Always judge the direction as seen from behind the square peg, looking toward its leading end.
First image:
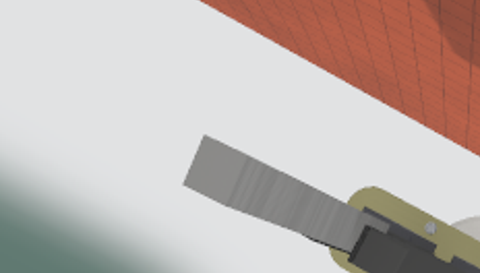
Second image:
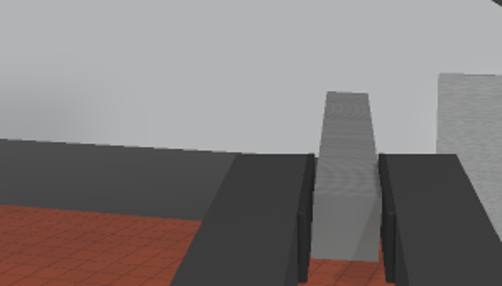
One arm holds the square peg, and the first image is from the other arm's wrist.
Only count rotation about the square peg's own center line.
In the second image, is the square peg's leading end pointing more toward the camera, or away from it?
away
